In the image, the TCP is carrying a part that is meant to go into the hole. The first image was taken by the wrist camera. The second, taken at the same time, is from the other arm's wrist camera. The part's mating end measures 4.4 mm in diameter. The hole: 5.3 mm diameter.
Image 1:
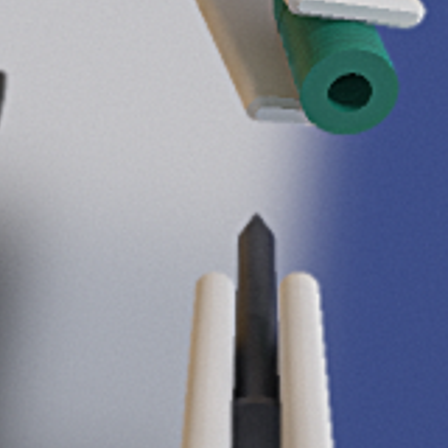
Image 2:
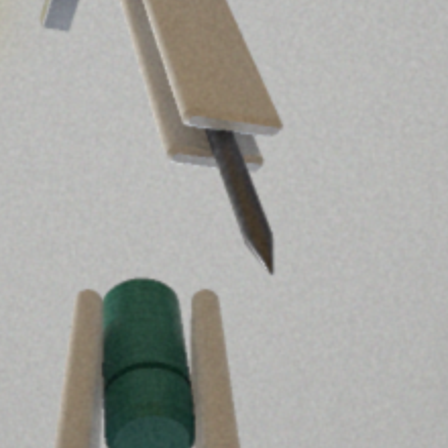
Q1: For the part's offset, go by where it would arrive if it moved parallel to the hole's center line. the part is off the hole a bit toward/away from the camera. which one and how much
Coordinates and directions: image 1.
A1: away, 13.0 mm

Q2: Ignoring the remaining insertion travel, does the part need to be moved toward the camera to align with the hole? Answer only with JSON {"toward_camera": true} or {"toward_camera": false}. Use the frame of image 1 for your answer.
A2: {"toward_camera": true}

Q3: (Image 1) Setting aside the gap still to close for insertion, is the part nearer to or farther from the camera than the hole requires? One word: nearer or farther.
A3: farther

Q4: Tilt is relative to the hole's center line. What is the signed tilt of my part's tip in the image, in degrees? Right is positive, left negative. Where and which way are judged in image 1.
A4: 4.8°

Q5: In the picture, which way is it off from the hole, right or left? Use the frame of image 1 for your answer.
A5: left

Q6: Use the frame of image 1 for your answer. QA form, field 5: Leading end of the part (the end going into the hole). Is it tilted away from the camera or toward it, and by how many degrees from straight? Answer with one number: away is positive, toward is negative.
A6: 11.0°

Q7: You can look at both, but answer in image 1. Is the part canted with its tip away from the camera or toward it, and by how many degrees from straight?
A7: Tip away from the camera, 11.0°

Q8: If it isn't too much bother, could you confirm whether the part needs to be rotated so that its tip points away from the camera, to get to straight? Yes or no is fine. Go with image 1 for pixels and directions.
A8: No
